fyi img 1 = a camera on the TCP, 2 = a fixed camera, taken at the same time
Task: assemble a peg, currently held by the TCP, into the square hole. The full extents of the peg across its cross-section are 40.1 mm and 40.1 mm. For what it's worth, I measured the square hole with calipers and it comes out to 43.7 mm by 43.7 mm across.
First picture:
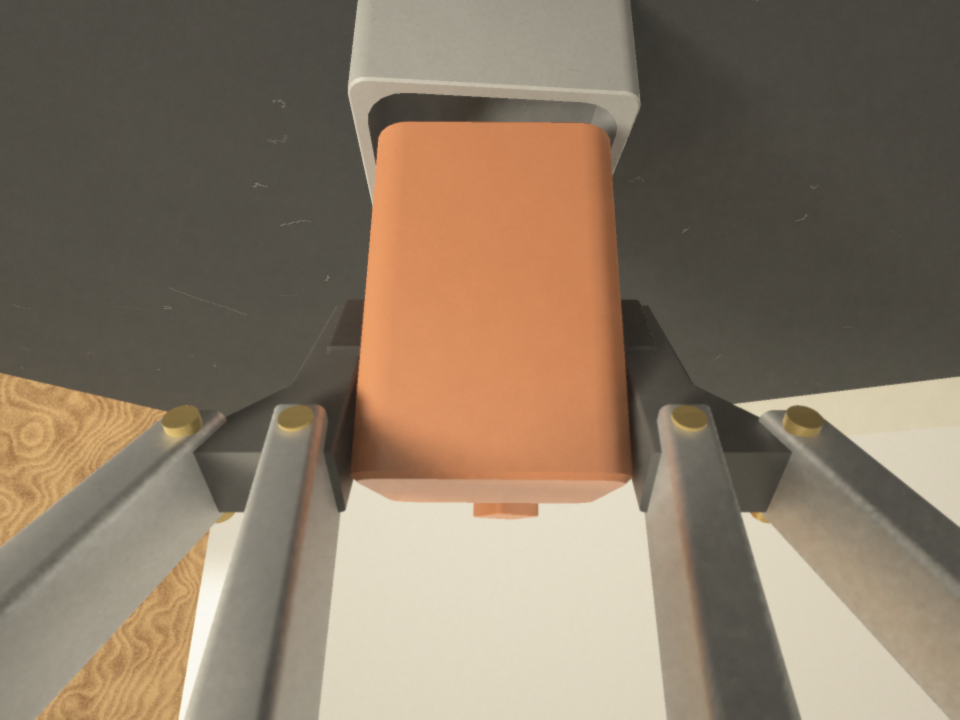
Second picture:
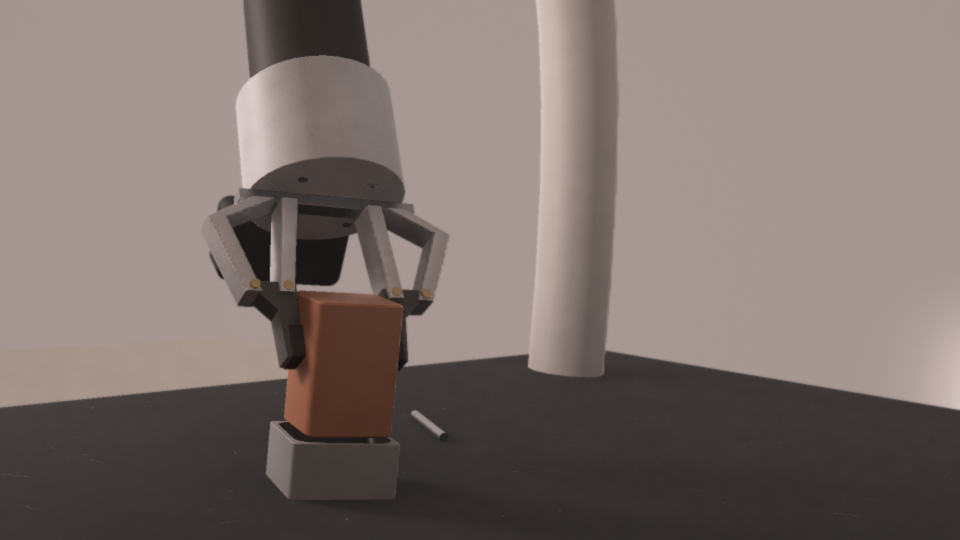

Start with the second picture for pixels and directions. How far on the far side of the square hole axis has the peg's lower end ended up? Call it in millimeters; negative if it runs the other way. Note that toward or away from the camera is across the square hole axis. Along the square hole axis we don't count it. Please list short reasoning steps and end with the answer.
The second picture: leading end at (336,427), square hole at (334,432)
The first picture: leading end at (493,189), square hole at (488,180)
Let g be the gap along the axis, d the offset away from the second picture's camera, and s the offset to the right in the second picture
s ≈ 1.0 mm
In the second picture it looks 2.0 mm out along the axis: 0.98 g + 0.2 d = 2.0
In the first picture it looks 1.6 mm out along the axis: 0.8 g - 0.57 d + 0.2 s = 1.6
Solving: g = 2.0 mm, d = 0.3 mm
=> 0.3
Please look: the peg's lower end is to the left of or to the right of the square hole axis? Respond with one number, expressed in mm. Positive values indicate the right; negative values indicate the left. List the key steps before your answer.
Leading end at (336,427), square hole at (334,432)
Gap along the axis ≈ 2.0 mm
Pushed straight in, it lands at (336,432)
Its miss has a component of 2.3 px to the right
Scale that way ≈ 2.25 px/mm
Offset = 2.3 / 2.25 = 1.0 mm
=> 1.0
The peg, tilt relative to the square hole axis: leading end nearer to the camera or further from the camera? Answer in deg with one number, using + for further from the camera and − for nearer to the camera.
1
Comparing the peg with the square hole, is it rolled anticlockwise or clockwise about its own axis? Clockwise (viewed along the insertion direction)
Anticlockwise
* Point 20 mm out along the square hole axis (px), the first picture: (487,270)
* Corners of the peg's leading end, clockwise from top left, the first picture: (379,121), (608,122), (577,239), (410,238)
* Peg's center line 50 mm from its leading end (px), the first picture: (491,440)
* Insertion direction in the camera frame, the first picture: [0.01, -0.94, 0.34]
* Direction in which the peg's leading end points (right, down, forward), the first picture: [0.01, -0.95, 0.32]
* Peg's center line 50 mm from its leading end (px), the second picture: (347,317)
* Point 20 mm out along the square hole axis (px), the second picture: (337,388)
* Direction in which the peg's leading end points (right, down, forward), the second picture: [-0.10, 0.99, 0.08]
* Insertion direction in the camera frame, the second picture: [-0.09, 0.99, 0.06]
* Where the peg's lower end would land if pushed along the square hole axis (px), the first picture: (494,181)
